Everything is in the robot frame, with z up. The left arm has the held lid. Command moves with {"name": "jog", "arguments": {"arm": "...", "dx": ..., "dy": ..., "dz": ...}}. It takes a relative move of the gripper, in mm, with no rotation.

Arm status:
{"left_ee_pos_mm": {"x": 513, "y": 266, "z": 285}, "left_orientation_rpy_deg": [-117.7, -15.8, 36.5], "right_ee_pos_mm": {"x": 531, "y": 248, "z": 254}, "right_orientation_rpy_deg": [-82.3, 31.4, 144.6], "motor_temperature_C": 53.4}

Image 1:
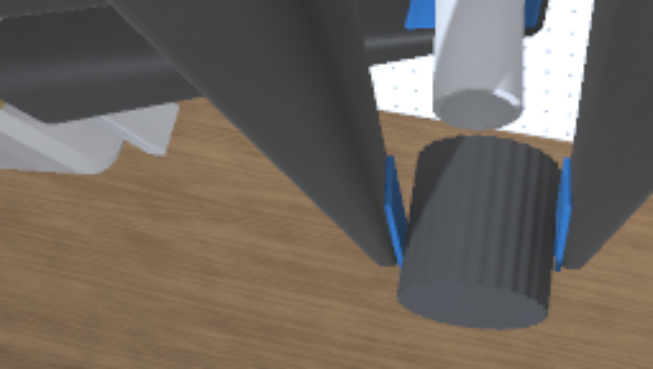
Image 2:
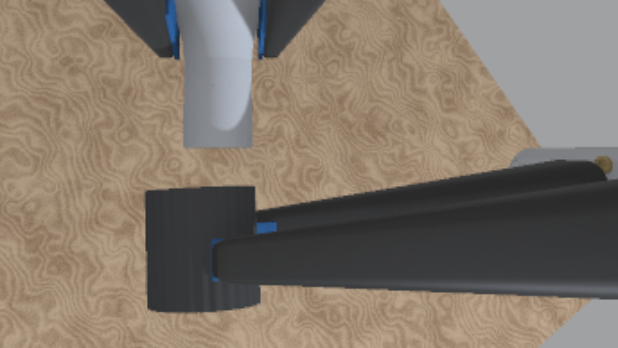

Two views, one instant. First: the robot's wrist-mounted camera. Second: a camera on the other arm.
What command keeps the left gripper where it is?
{"name": "jog", "arguments": {"arm": "left", "dx": 0, "dy": 0, "dz": 0}}
